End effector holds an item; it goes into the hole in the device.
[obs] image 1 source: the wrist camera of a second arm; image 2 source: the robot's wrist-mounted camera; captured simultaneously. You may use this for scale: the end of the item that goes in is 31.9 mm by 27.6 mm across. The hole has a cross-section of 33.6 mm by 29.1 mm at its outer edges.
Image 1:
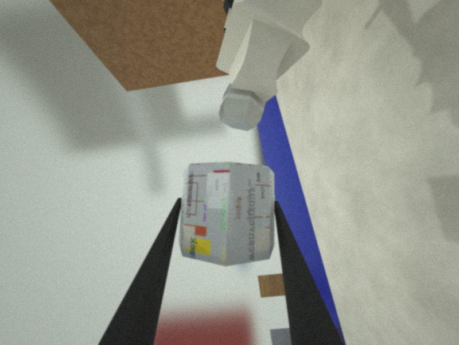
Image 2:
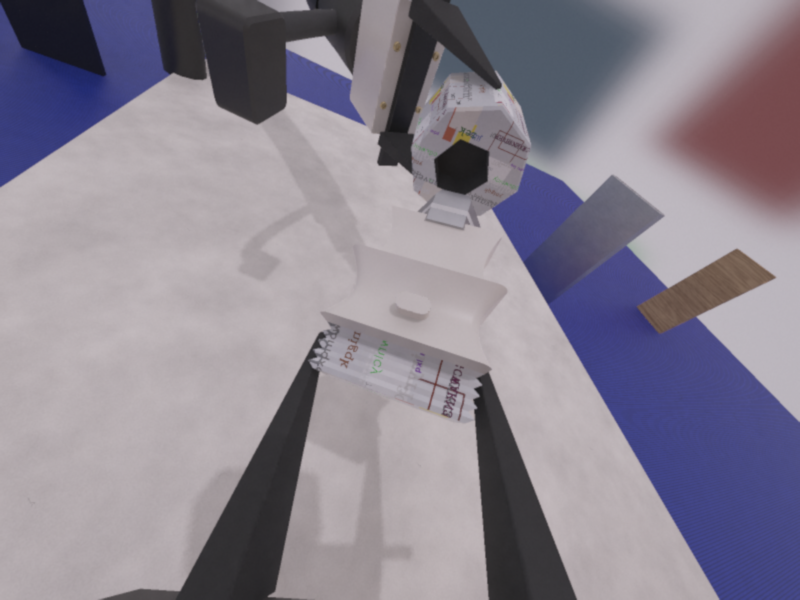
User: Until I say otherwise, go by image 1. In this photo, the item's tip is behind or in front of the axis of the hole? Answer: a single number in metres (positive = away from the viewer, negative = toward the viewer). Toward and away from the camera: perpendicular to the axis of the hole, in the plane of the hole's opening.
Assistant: -0.003
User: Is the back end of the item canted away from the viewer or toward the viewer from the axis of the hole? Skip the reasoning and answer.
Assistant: toward
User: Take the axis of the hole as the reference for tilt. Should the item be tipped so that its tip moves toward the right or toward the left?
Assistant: Its tip should move toward the right.
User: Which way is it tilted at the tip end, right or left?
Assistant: left
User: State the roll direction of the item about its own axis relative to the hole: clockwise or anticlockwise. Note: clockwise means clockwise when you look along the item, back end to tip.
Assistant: anticlockwise
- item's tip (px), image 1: (236, 124)
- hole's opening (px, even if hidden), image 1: (230, 169)
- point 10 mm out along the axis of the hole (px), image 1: (230, 155)
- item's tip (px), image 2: (451, 210)
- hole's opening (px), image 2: (461, 170)
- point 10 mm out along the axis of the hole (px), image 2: (461, 180)
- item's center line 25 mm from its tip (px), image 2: (437, 250)
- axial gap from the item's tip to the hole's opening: 0.033 m
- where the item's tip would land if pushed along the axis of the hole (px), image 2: (453, 174)
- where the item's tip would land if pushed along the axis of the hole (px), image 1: (235, 169)
